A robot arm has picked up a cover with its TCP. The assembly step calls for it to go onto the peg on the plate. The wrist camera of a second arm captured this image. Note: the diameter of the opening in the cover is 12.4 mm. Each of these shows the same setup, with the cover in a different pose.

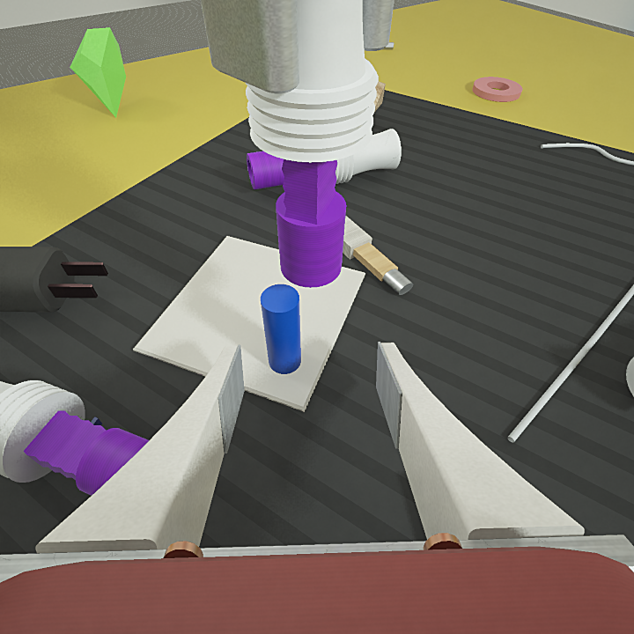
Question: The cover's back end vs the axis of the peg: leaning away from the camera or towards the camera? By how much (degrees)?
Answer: 0°

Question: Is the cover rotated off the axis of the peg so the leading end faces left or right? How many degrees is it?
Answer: 0°

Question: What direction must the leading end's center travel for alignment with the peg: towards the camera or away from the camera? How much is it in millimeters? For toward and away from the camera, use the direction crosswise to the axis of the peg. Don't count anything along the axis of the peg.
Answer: Towards, 3.8 mm

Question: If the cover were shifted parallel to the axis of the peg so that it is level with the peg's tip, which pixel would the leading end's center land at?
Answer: (310,288)

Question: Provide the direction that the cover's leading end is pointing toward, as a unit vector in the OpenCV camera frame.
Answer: [-0.01, 0.64, 0.76]

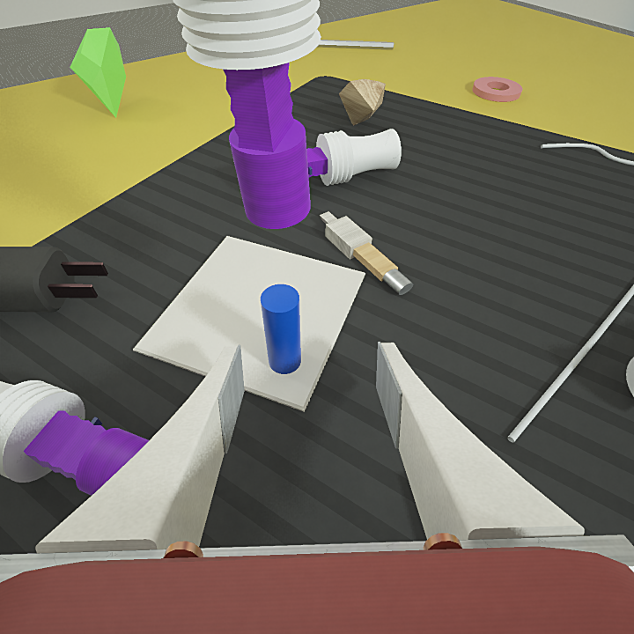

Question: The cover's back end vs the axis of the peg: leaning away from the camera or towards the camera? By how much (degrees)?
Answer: Towards, 2°

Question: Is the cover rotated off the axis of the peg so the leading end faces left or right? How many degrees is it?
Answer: Right, 4°

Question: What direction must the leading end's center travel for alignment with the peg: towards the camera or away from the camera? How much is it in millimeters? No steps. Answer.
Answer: Towards, 10.9 mm

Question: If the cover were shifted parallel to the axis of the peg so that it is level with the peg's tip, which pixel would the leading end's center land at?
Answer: (282,273)

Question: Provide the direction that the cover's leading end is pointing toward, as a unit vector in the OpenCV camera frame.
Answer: [0.04, 0.61, 0.79]

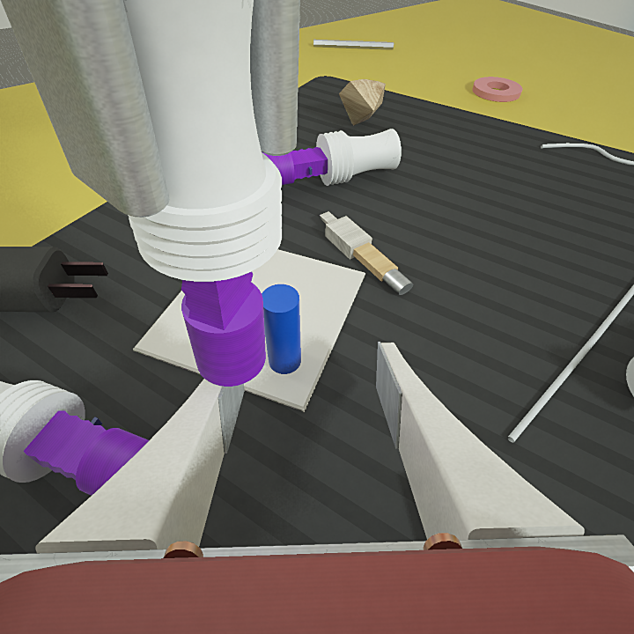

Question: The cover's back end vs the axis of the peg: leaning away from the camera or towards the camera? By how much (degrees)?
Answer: Away, 1°

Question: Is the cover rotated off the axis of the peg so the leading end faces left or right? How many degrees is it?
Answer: Left, 3°

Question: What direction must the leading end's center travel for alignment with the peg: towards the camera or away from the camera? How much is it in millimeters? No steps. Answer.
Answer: Away, 20.8 mm

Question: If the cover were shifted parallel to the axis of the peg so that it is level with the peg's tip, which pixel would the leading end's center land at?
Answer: (232,362)

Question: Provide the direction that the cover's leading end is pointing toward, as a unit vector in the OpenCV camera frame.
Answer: [-0.06, 0.66, 0.75]

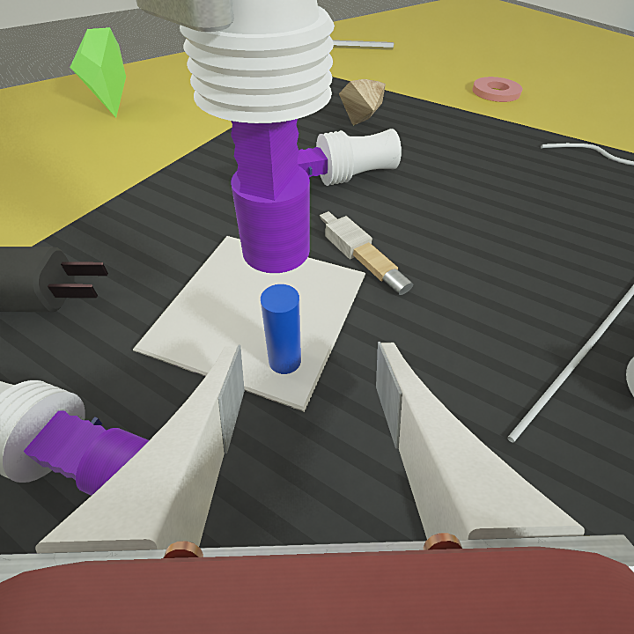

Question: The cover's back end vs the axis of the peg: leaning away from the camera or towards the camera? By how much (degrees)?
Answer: 0°

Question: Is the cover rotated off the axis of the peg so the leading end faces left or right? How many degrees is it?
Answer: 0°

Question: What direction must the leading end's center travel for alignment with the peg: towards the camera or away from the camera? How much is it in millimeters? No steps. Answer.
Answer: 0.0 mm

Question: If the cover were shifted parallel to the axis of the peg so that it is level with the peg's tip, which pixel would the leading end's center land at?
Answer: (279,297)

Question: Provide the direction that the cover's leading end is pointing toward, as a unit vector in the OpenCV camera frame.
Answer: [-0.01, 0.65, 0.76]

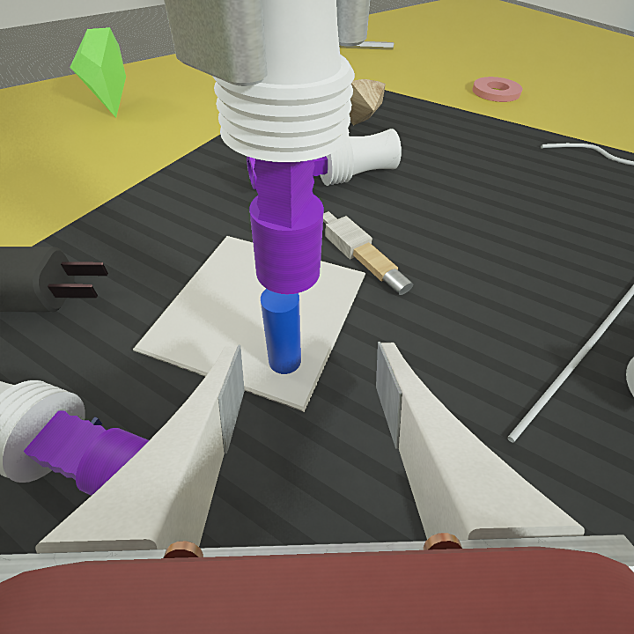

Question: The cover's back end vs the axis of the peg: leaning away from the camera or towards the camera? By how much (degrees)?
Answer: 0°

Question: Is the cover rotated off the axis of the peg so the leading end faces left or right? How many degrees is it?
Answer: Left, 1°

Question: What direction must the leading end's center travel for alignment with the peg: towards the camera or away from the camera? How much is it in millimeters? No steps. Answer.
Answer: Away, 0.8 mm

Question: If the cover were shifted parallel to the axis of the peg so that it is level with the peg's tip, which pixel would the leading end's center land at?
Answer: (289,299)

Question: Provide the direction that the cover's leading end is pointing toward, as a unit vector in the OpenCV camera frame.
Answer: [-0.04, 0.65, 0.76]

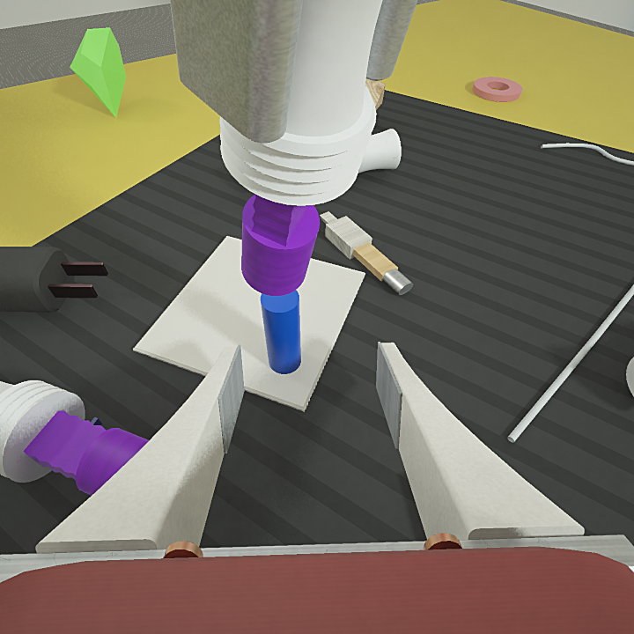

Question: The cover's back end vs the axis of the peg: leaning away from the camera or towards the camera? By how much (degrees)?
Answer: Towards, 14°

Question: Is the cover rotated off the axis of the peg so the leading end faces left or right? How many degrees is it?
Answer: Left, 8°

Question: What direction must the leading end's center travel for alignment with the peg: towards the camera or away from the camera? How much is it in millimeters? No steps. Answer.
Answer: Away, 1.1 mm

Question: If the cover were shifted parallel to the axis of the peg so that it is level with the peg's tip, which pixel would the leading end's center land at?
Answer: (276,300)

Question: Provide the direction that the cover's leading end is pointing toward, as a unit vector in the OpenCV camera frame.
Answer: [-0.18, 0.45, 0.88]

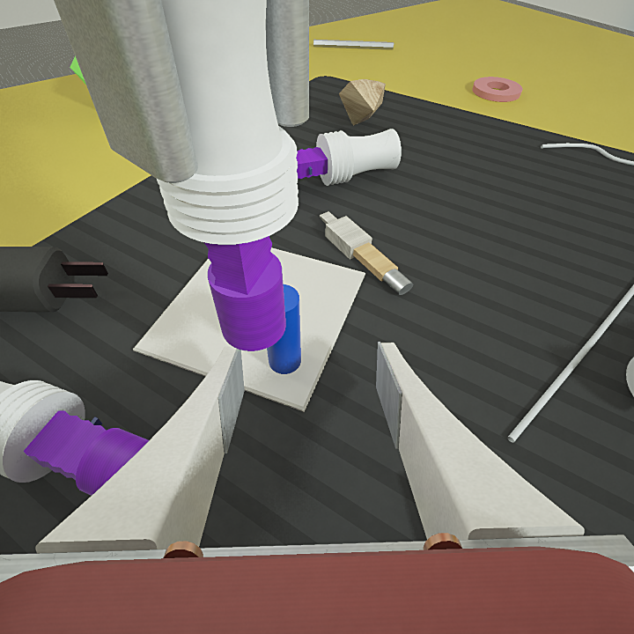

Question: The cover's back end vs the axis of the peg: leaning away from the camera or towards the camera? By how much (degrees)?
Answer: 0°

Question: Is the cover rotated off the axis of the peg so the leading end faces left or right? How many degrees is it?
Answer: 0°

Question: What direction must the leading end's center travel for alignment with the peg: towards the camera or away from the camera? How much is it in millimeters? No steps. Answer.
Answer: Away, 11.2 mm

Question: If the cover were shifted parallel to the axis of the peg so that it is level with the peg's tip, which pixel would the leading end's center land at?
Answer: (254,329)

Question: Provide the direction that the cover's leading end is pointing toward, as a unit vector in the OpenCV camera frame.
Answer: [-0.01, 0.65, 0.76]

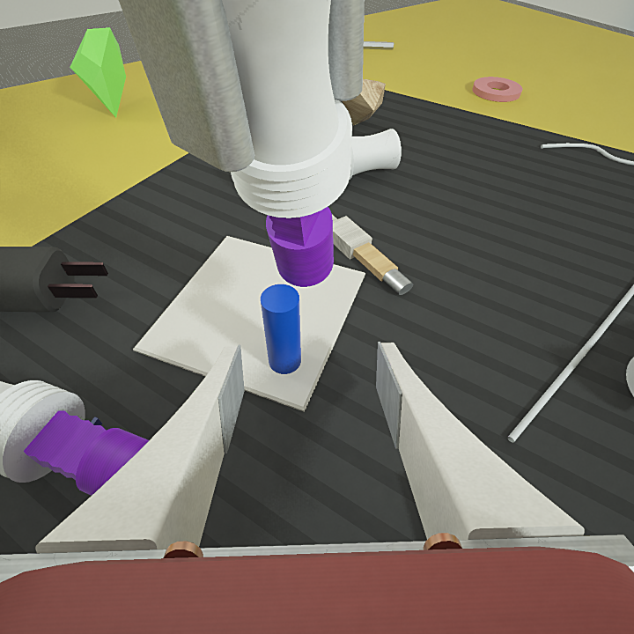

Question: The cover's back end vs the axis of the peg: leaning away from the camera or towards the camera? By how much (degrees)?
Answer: Towards, 17°

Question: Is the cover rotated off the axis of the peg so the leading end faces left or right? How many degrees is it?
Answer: Right, 5°

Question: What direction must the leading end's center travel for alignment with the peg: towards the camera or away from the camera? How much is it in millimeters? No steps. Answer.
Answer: Towards, 11.4 mm

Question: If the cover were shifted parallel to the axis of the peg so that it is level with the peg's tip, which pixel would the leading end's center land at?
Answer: (305,271)

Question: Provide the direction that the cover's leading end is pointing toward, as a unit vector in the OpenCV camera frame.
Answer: [0.05, 0.40, 0.92]
